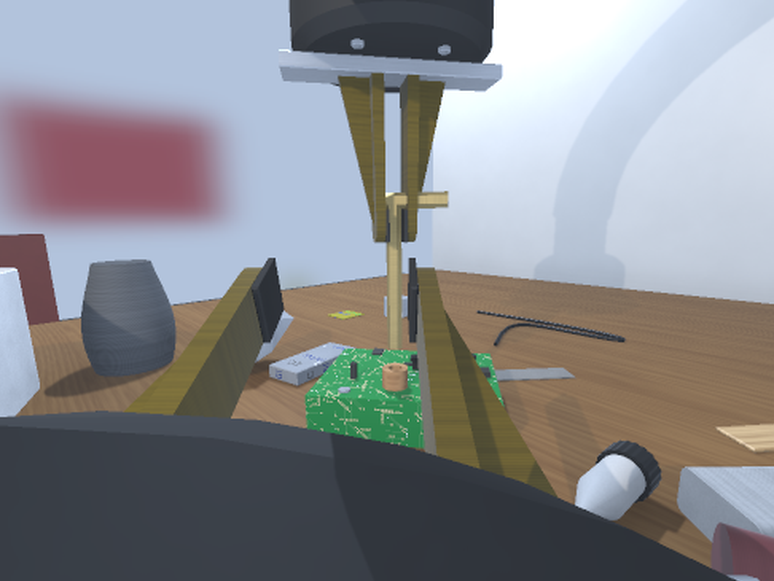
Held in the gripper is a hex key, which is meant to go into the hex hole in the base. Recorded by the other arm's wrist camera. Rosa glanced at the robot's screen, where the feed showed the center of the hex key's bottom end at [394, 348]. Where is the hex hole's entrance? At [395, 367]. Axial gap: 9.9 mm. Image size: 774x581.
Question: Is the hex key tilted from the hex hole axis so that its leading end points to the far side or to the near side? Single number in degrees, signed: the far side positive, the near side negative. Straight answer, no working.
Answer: -1
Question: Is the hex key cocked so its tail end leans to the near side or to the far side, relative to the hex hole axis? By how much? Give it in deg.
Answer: 1° to the far side
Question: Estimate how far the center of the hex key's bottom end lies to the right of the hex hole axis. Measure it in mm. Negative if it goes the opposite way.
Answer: 0.0
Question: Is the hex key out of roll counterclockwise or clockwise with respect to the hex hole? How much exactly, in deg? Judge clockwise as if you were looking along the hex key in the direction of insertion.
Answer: Hard to tell from this view: probably between 27° clockwise and 24° counterclockwise. A closer look or another angle would help.
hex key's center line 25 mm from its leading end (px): [394, 298]
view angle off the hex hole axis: 69°
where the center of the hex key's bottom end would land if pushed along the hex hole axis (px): [395, 367]
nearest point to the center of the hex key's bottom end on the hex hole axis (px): [394, 348]
